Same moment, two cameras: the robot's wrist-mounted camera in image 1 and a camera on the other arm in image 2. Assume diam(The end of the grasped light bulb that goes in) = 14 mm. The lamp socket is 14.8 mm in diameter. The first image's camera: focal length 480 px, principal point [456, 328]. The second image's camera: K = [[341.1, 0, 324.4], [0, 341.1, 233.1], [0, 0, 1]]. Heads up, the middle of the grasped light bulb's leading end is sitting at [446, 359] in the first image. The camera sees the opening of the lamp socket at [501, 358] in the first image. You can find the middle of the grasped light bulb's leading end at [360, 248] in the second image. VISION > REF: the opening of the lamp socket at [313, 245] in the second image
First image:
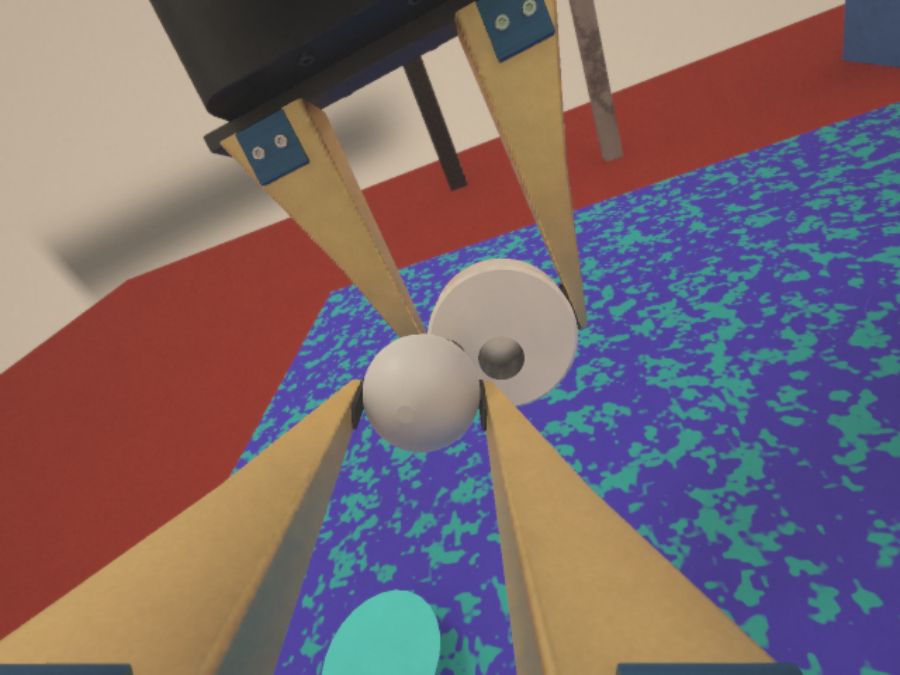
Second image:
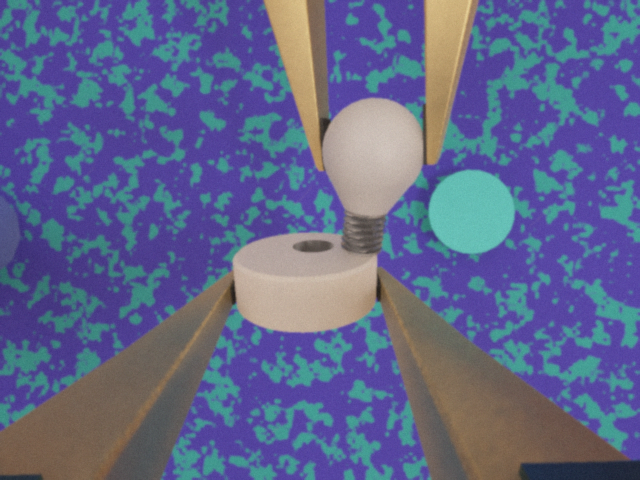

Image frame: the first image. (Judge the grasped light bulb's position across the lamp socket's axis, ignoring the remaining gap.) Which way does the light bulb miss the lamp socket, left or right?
left

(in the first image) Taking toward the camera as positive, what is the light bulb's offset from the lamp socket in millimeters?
-1.2 mm

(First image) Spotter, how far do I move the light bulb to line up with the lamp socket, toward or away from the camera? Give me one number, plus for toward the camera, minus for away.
+1.2 mm

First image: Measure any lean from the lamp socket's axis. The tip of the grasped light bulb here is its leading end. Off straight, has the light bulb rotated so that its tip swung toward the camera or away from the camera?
Away from the camera

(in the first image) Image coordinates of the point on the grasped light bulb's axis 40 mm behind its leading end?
[413, 404]

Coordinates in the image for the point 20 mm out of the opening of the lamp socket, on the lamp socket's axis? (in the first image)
[503, 382]

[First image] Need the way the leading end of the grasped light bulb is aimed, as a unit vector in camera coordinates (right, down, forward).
[0.18, -0.21, 0.96]

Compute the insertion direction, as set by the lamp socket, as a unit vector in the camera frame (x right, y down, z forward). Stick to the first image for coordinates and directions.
[0.06, -0.28, 0.96]

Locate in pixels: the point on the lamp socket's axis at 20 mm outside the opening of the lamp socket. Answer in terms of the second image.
[311, 189]

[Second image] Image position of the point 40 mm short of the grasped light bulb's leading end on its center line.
[376, 122]

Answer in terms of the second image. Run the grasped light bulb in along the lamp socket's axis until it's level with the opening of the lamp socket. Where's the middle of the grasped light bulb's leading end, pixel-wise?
[360, 251]

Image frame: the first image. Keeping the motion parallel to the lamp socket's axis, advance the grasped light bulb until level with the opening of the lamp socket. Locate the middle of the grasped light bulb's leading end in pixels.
[446, 358]

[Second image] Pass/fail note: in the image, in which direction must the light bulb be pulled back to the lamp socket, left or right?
Left

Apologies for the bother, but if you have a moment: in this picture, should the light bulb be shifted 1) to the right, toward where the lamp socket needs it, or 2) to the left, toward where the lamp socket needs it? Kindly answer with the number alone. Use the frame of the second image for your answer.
2
